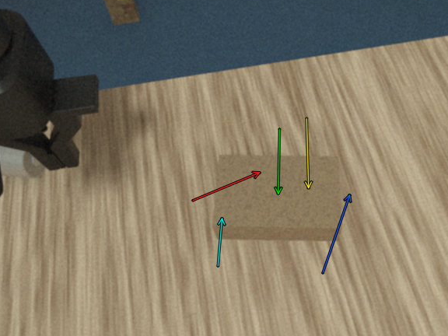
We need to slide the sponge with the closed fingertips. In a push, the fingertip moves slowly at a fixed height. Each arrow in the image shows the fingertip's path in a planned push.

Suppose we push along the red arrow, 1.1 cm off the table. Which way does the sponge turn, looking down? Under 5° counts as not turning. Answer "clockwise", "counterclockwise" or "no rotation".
clockwise
